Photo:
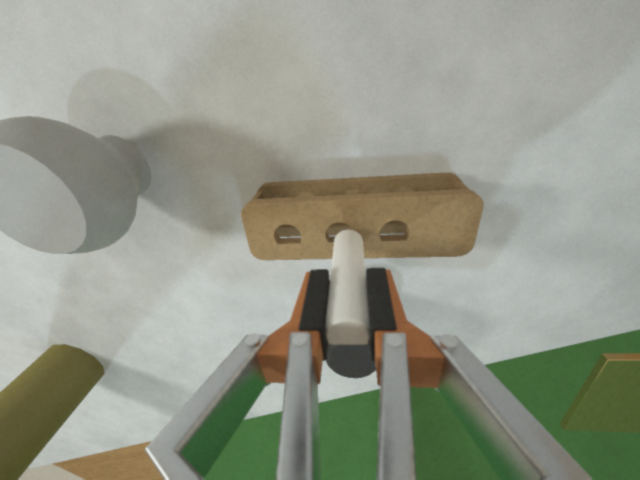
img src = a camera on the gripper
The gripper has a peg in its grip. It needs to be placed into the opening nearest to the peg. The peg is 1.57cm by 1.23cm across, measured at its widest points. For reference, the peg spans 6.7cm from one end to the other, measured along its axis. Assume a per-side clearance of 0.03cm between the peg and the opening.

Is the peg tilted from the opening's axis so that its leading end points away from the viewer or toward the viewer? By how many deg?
away, 2°

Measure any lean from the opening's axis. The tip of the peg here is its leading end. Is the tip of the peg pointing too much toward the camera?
No

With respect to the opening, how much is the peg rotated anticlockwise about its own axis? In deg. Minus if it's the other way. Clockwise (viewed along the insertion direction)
1
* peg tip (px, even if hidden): (348, 241)
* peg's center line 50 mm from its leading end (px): (347, 303)
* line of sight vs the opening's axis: 30°
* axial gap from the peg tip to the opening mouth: 3.4 mm
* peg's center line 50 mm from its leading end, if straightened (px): (348, 306)
